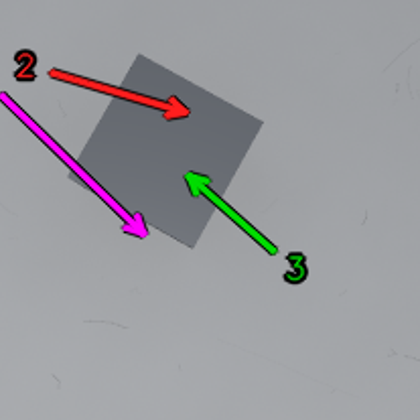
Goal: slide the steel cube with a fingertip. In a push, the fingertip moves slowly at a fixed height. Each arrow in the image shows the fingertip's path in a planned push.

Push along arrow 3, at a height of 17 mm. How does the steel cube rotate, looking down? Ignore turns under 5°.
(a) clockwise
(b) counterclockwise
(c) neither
c
